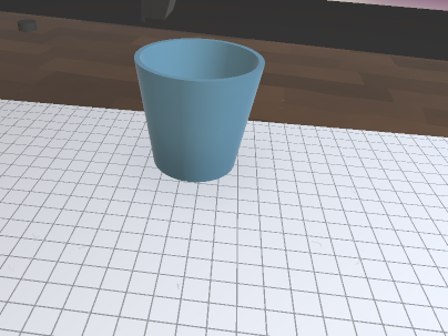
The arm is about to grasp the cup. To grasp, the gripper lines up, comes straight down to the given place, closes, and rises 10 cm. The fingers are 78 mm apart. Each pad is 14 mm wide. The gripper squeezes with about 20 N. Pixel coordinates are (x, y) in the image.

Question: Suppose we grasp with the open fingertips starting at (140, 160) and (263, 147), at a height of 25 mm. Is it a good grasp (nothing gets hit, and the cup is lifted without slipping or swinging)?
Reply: No
